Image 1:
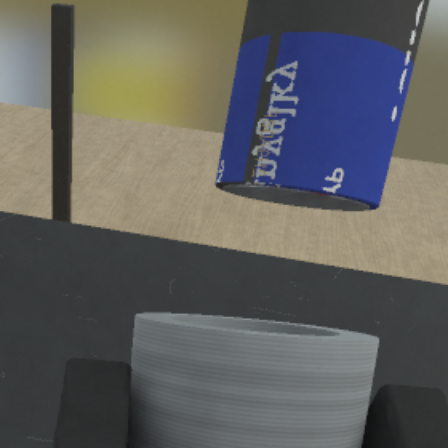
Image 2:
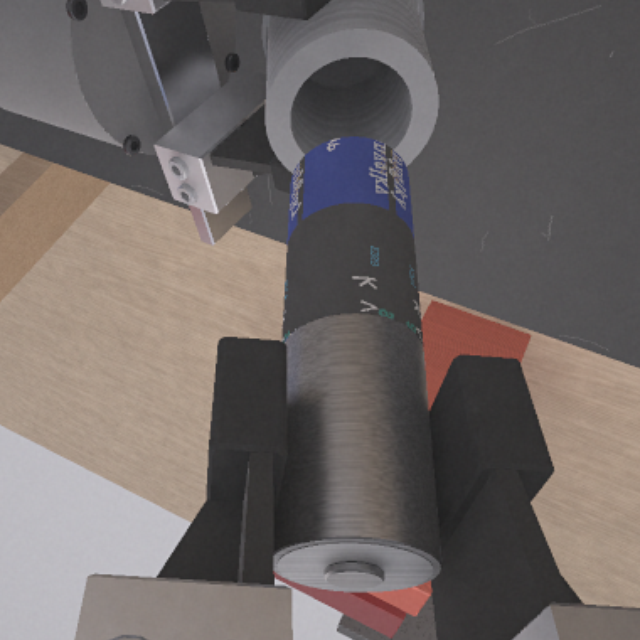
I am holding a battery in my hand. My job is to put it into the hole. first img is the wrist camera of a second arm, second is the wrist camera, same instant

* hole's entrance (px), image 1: (253, 325)
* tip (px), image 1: (294, 199)
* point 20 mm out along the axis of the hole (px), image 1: (272, 173)
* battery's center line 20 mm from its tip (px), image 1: (329, 29)
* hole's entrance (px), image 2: (350, 117)
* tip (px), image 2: (349, 185)
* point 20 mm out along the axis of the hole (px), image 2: (357, 181)
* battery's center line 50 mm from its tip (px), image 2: (352, 427)
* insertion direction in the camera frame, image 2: [0.04, -0.80, 0.60]
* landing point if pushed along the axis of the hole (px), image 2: (344, 133)
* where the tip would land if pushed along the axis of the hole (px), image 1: (277, 327)

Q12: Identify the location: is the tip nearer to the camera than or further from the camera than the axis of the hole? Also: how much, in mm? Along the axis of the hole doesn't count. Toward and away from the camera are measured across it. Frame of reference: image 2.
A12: further, 3.0 mm

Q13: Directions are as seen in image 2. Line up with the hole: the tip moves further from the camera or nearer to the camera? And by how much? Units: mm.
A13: nearer, 3.0 mm

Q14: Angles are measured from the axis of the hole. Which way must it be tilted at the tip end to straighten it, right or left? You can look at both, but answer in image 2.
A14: left

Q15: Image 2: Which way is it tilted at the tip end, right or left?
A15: right

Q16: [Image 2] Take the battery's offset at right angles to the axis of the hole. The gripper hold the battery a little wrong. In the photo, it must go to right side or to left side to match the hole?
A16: Right side

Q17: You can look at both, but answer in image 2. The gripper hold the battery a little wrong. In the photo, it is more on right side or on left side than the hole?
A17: Left side

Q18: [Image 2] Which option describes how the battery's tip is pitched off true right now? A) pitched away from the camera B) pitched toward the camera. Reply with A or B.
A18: B

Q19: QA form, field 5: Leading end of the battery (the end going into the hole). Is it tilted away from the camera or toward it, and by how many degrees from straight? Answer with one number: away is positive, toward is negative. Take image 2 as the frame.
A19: -4°
